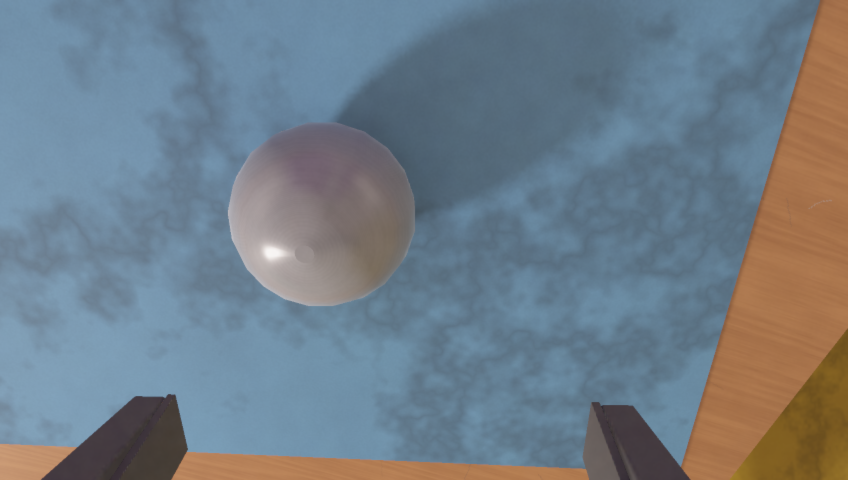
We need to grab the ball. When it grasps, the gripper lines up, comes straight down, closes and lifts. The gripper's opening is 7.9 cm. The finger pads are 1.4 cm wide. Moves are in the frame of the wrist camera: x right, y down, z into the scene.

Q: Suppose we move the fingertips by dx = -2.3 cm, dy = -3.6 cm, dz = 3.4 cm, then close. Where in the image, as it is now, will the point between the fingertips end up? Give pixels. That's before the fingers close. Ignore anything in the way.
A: [304, 242]

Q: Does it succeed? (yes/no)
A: no

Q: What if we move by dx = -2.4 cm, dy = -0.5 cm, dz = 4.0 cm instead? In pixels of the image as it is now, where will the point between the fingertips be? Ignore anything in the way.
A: [305, 355]

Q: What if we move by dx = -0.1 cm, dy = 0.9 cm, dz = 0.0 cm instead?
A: [375, 469]

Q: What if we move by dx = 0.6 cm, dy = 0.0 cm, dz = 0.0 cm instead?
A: [415, 425]

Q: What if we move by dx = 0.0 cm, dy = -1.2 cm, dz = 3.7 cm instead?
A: [393, 334]

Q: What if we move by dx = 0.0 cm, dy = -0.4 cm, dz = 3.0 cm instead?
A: [391, 370]
